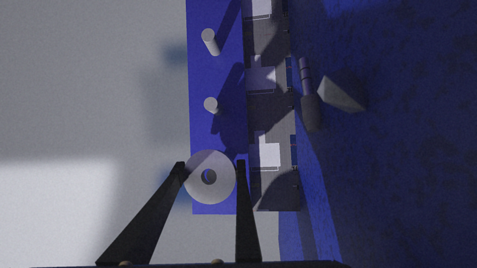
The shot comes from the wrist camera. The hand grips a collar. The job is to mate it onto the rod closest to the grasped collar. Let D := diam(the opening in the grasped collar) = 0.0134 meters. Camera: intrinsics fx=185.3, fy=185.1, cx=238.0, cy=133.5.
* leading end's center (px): (211, 174)
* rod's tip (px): (213, 175)
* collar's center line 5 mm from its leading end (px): (210, 175)
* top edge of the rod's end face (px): (213, 168)
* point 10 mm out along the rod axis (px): (210, 177)
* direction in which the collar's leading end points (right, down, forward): [0.14, 0.02, 0.99]
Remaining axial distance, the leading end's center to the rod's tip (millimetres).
Unclear at this size: roughly 0 to 11 mm. A closer look would help.
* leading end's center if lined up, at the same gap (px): (212, 176)
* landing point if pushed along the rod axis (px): (212, 174)
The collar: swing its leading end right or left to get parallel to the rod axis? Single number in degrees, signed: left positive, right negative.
0.7
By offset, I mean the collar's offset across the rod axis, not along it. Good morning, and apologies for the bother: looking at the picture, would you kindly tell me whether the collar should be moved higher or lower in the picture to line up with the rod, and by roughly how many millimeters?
Lower, by 1 mm
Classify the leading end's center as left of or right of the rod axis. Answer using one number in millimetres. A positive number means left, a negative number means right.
1
